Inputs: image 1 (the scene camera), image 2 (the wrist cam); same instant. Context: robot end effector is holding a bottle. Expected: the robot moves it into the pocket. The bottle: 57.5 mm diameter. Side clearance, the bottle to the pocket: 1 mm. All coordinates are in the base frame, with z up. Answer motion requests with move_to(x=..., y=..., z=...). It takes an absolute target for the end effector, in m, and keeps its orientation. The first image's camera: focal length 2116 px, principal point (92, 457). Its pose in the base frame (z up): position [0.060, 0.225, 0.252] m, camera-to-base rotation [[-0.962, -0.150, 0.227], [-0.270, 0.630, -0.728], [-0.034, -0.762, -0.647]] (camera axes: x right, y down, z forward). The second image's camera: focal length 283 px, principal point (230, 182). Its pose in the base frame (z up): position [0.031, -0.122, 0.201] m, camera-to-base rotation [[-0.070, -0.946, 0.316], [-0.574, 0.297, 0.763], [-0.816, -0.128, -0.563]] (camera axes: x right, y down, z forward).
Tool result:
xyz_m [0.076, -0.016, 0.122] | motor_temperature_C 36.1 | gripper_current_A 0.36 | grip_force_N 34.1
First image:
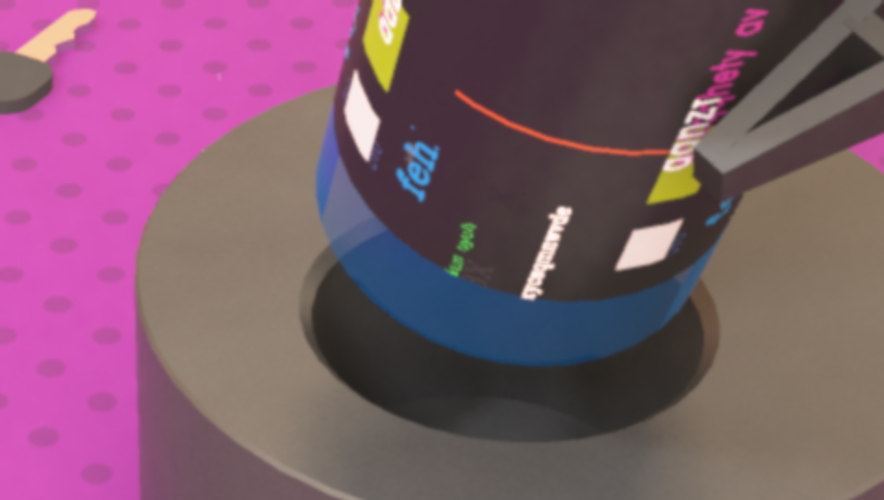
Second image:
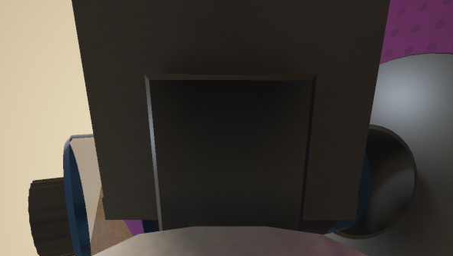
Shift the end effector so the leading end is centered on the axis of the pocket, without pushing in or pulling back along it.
move_to(x=0.075, y=-0.018, z=0.122)

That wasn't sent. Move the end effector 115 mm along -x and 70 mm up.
move_to(x=-0.039, y=-0.016, z=0.192)
